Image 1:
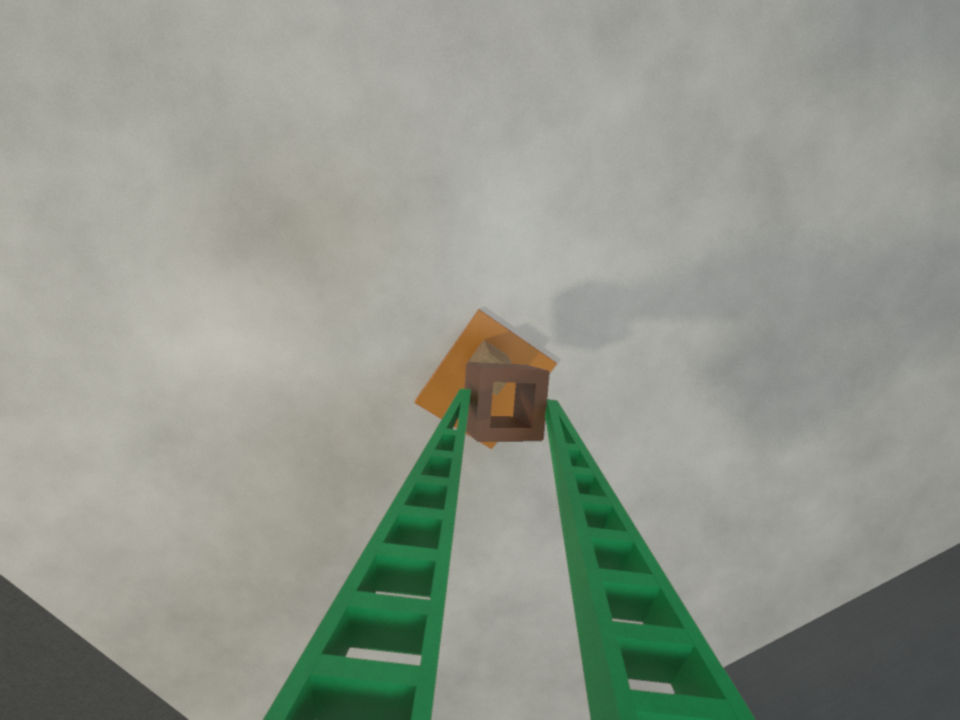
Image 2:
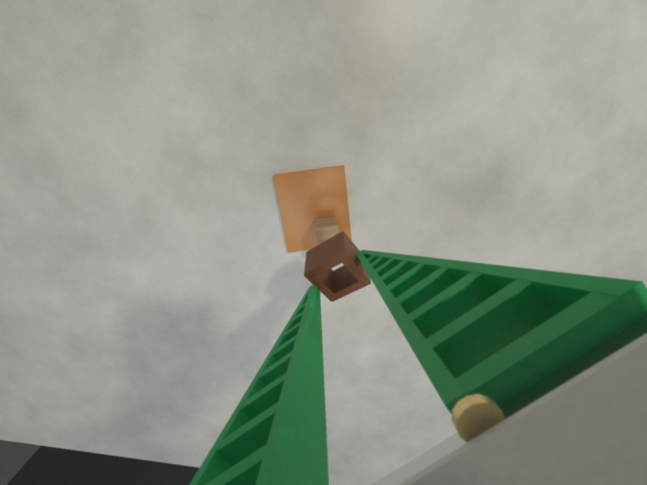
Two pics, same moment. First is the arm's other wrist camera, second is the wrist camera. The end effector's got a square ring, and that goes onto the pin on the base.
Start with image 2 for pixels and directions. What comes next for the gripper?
Tilt the square ring's back end 5° right and 15° to the near side, pivoting on its leading end. Roll it 29° clockwise, as seen from its back end. Move the square ring 3.9 mm left. Then guide it straight on.
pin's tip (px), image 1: [493, 374]
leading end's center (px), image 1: [495, 396]
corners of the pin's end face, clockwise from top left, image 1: [489, 353], [515, 370], [497, 395], [470, 379]
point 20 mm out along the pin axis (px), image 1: [498, 388]
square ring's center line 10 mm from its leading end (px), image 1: [504, 400]
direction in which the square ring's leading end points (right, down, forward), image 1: [-0.30, -0.09, 0.95]
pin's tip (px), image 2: [327, 237]
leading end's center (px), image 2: [336, 256]
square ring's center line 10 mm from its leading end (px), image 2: [337, 267]
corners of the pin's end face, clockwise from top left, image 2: [315, 228], [337, 225], [340, 246], [318, 249]
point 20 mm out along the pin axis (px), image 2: [329, 247]
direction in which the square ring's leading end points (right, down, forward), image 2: [0.01, -0.60, 0.80]
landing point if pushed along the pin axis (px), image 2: [333, 236]
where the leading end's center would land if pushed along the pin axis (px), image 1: [487, 370]
